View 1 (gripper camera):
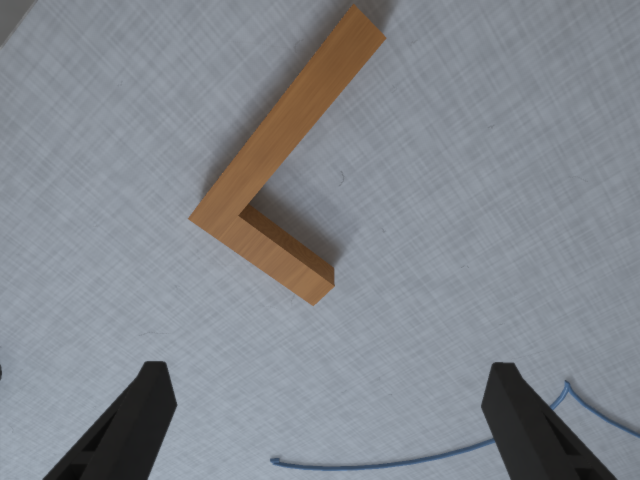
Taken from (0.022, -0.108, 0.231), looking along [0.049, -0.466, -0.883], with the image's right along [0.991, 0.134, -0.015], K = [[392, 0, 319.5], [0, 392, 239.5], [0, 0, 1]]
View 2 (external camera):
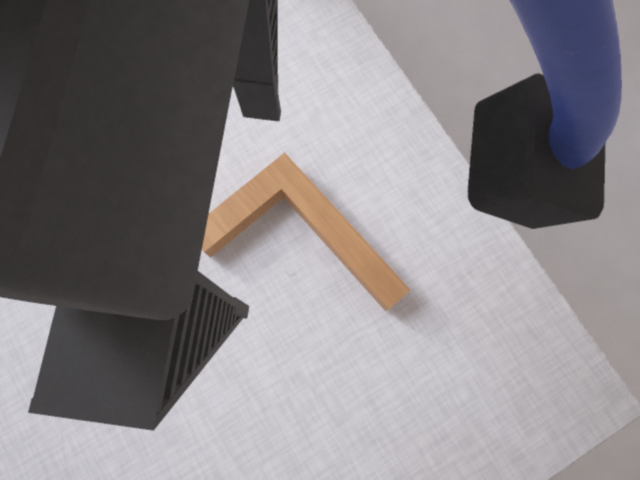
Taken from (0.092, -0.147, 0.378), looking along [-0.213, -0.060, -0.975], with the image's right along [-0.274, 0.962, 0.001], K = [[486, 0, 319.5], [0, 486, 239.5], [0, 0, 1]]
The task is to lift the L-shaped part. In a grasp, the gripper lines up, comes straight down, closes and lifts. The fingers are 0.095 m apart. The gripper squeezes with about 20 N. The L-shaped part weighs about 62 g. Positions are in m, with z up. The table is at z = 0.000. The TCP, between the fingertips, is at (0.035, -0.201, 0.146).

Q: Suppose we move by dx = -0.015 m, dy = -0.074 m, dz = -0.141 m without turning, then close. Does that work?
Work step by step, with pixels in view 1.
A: Open fingertips: (224, 297) and (357, 297)
Their height above the table: 0.005 m
Way in: clear.
The fingers overlap it by 0.018 m from their tips.
They meet a corner or a slope.
That's too steep for friction to hold.
Answer: No.
